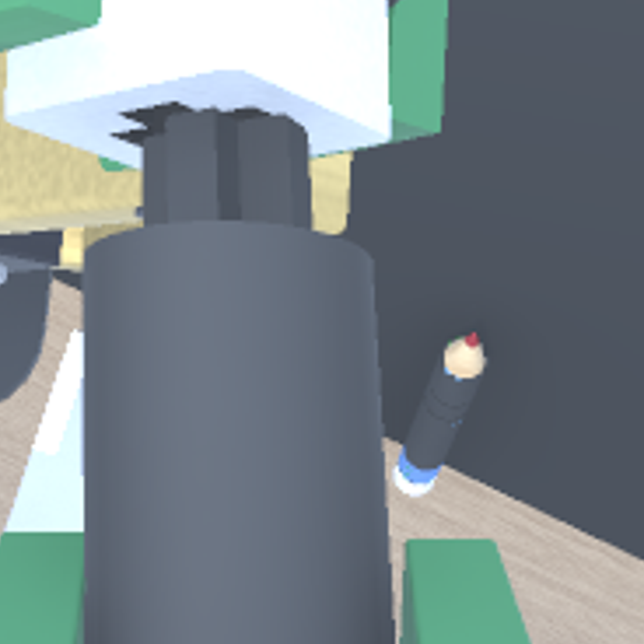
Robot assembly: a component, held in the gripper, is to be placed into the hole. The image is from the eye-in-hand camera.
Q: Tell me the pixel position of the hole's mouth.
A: (199,129)

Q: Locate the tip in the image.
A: (224,132)

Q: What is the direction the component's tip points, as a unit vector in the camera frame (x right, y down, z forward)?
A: [-0.03, -0.94, 0.33]

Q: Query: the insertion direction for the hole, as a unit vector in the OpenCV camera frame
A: [0.02, -0.95, 0.30]

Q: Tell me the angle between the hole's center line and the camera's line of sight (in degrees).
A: 73

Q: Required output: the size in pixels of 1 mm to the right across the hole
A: 14.6

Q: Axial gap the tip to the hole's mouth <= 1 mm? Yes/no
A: Yes

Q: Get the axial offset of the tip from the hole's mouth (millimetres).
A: 0.6

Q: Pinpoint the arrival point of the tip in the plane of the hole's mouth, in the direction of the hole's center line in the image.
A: (224,123)

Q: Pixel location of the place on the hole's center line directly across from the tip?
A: (199,137)

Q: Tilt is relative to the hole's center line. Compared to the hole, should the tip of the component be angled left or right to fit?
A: Right.

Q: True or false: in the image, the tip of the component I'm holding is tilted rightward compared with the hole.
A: False

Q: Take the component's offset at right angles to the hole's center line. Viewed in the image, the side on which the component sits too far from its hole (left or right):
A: Right

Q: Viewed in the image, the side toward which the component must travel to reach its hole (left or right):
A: Left

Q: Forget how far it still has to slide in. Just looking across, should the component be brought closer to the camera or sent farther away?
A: farther away

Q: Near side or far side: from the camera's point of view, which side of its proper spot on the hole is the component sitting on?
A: Near side

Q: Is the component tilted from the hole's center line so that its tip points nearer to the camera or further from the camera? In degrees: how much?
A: 2 degrees further

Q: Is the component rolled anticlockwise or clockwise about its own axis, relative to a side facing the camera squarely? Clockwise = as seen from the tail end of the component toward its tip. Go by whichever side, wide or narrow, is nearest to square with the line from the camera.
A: Anticlockwise

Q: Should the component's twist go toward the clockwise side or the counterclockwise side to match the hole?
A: counterclockwise
